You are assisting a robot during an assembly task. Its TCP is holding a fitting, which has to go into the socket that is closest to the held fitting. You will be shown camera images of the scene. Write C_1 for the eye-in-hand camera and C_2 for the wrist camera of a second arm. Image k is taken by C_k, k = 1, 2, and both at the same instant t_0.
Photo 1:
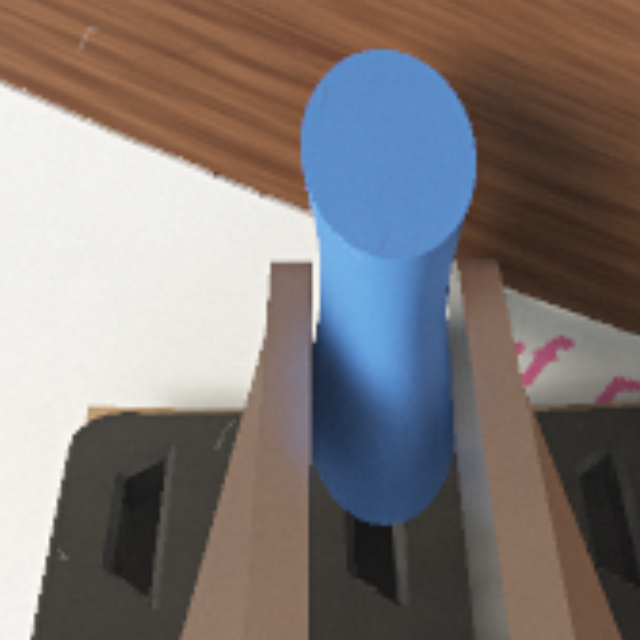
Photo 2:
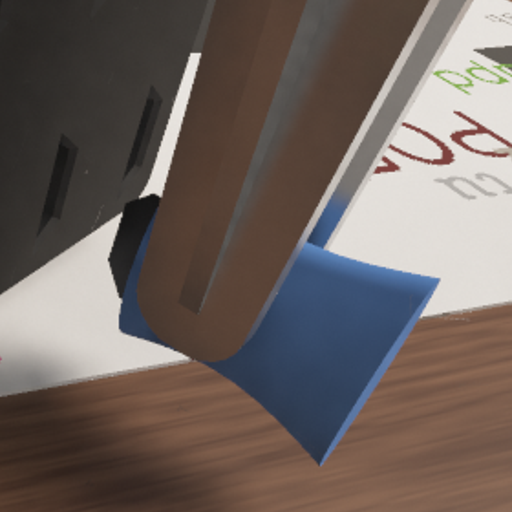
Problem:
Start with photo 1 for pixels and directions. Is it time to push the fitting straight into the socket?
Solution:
Yes. It's lined up and straight, so guide it straight in.
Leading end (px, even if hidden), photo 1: (378, 446)
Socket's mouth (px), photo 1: (374, 522)
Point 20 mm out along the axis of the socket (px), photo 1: (379, 393)
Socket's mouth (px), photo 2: (57, 191)
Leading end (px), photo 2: (120, 229)
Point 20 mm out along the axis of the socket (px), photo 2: (164, 254)
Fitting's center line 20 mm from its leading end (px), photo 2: (241, 299)
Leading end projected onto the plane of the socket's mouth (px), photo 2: (57, 192)
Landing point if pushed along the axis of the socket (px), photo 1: (375, 522)
